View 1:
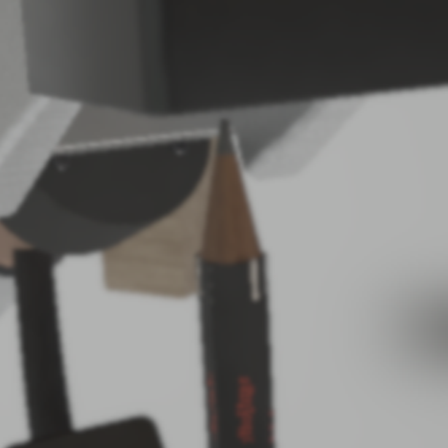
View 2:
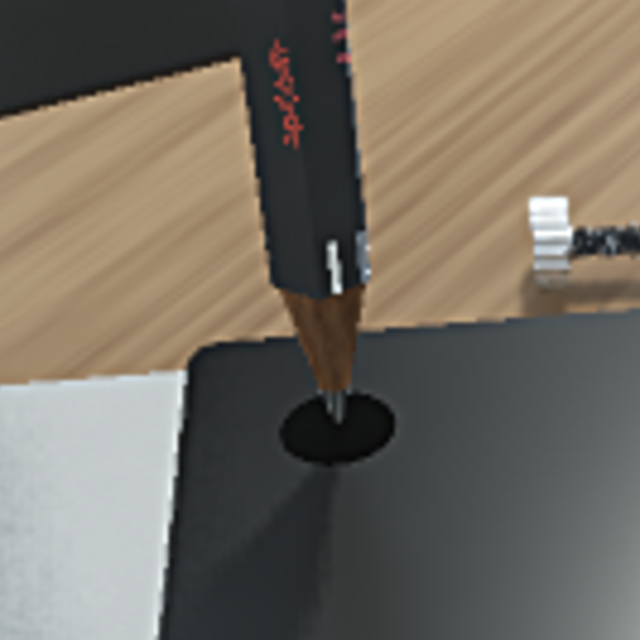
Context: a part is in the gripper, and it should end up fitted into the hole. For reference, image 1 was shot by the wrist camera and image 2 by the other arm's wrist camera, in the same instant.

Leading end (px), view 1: [224, 118]
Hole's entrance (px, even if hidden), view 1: [225, 99]
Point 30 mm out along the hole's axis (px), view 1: [239, 379]
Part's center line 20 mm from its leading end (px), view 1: [233, 301]
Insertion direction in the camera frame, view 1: [-0.08, -0.98, -0.20]
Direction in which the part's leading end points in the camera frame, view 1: [-0.09, -0.96, -0.26]
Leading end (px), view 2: [338, 418]
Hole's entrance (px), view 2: [338, 428]
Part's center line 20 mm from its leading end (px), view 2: [313, 203]
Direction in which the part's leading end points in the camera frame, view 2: [-0.04, 0.76, 0.65]
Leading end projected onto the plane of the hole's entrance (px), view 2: [341, 439]
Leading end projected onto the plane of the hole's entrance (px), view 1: [223, 98]
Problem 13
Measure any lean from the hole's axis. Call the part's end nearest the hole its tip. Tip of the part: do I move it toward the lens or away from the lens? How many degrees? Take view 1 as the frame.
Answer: Away from the lens, 3°
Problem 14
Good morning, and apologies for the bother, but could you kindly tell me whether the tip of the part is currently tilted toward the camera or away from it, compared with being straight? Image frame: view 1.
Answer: Toward
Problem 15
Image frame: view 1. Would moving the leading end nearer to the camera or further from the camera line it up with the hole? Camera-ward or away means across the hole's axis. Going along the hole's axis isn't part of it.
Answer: Nearer
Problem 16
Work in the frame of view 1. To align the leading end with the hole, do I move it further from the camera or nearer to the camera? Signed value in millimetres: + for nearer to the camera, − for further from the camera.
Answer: 1.4
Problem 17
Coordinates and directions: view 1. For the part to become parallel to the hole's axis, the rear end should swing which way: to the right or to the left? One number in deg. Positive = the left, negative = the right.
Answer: 0
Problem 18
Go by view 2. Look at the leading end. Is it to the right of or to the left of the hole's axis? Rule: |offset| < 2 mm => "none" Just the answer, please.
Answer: none
